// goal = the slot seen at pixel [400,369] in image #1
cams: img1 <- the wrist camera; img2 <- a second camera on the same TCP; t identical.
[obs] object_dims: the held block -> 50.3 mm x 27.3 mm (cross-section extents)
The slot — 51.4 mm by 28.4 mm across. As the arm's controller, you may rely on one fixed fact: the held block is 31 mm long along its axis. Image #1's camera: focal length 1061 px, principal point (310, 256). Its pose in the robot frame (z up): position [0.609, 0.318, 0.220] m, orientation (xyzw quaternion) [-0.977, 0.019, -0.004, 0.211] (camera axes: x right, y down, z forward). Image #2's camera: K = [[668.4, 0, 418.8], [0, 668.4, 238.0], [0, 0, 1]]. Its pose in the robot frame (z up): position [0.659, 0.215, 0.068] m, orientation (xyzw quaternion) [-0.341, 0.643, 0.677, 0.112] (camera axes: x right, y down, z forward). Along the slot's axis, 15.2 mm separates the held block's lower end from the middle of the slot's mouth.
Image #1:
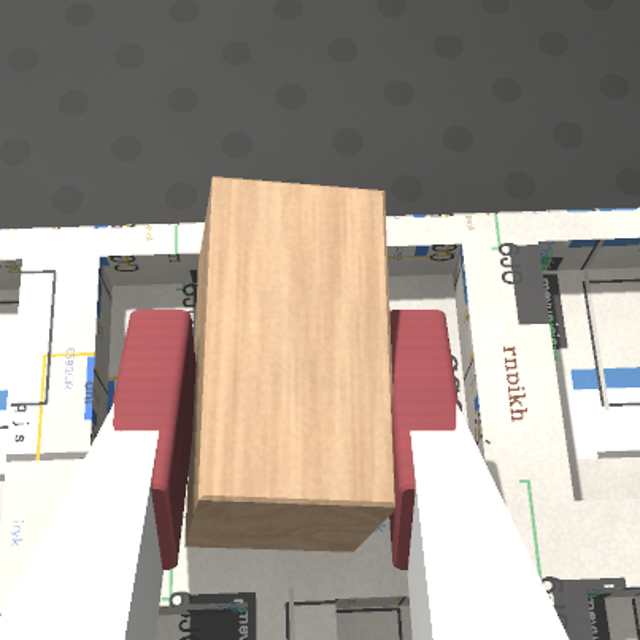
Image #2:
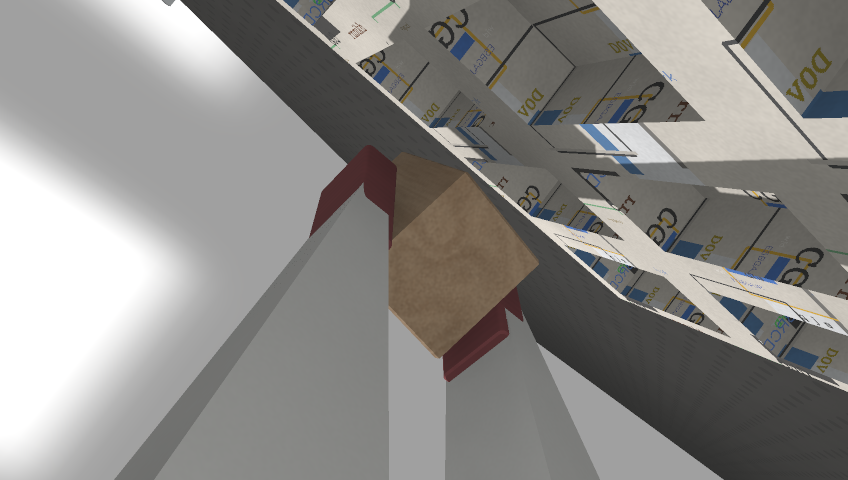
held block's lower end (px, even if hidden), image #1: (271, 401)
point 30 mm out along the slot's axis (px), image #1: (414, 311)
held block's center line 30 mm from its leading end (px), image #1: (298, 333)
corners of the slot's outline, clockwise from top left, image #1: (319, 248), (462, 243), (489, 504), (331, 510)
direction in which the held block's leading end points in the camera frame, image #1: [-0.16, 0.45, 0.88]
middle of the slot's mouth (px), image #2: (418, 91)
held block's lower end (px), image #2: (464, 200)
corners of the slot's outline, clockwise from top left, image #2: (355, 63), (403, 39), (498, 126), (429, 127)
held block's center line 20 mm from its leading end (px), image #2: (405, 254)
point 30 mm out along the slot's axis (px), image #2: (345, 184)
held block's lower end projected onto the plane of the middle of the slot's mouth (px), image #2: (501, 152)
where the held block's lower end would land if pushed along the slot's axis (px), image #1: (274, 424)

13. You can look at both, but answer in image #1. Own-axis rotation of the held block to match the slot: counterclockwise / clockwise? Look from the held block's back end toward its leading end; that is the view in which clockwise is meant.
counterclockwise

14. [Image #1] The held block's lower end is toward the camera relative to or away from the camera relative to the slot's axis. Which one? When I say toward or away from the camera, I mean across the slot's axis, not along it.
toward

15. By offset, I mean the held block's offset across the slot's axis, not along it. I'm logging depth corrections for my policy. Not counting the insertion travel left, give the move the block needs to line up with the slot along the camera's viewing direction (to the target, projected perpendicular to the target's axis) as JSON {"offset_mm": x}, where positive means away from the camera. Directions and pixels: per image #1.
{"offset_mm": 12.7}

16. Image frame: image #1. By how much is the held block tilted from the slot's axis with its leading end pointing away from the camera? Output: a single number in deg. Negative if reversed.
-4

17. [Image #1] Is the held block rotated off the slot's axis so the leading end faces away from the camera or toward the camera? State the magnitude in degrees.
toward, 4 degrees

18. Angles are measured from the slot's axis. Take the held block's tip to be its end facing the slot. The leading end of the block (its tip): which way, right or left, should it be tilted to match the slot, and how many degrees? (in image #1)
Right, 9°

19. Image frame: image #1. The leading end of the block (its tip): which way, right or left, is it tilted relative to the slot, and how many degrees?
Left, 9°
